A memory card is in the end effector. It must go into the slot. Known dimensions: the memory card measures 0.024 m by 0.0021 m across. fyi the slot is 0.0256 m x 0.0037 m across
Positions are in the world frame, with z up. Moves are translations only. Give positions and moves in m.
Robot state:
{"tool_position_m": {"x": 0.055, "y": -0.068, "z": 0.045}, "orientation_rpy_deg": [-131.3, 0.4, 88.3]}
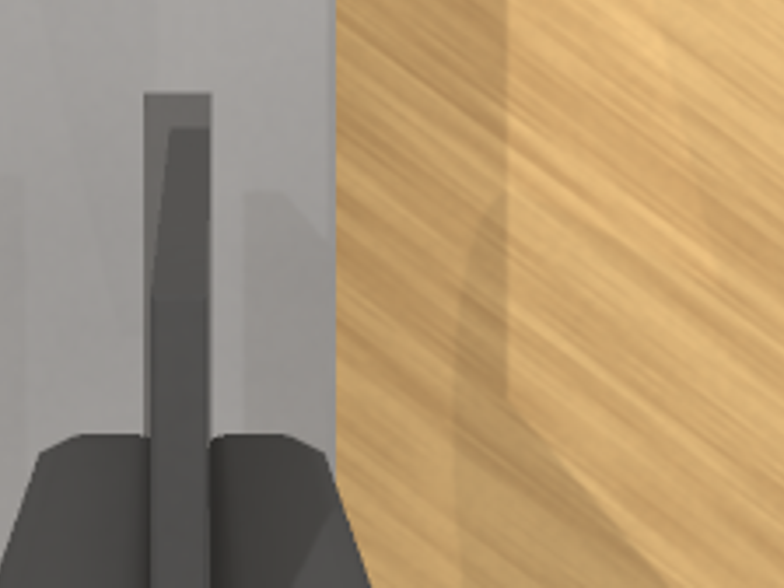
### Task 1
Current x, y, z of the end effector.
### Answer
{"x": 0.055, "y": -0.068, "z": 0.045}
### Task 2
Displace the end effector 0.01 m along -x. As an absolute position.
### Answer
{"x": 0.045, "y": -0.068, "z": 0.045}
